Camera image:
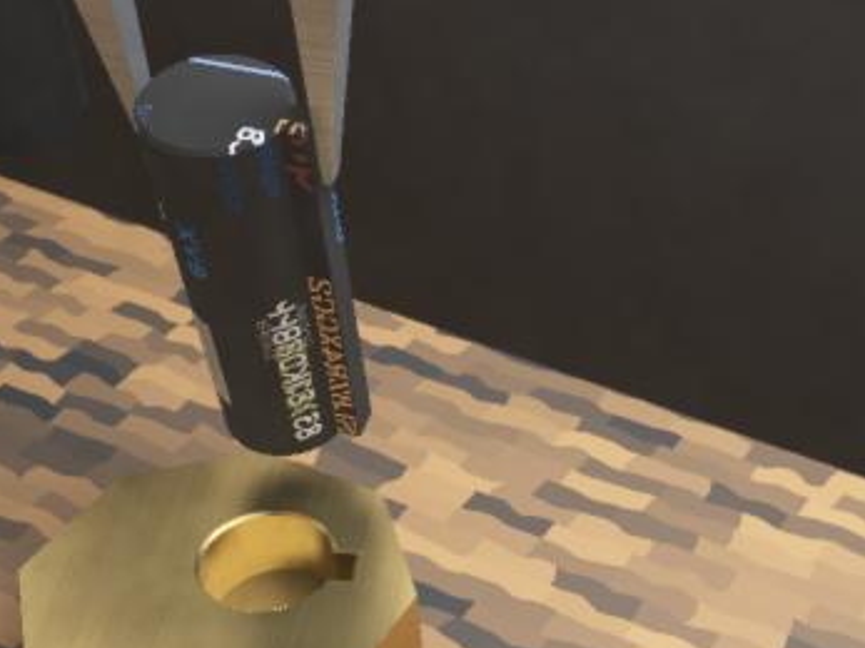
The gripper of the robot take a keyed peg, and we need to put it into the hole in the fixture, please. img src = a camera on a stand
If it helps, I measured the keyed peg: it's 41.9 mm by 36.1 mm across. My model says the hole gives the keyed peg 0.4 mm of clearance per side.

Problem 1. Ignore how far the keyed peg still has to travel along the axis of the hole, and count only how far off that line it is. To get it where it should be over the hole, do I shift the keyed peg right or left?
left

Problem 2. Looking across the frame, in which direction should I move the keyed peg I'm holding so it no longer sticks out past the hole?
To the left.

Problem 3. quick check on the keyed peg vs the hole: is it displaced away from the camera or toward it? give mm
away from the camera, 40.7 mm

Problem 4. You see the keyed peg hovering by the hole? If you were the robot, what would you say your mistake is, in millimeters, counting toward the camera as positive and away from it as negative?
-40.7 mm

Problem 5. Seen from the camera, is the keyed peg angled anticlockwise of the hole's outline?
No

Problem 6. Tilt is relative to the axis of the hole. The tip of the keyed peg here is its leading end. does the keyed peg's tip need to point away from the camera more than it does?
no

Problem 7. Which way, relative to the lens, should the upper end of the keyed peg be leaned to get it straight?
Away from the lens

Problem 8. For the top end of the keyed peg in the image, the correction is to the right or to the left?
right

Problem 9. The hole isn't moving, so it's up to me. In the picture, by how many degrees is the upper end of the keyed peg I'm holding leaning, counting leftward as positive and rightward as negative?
3°
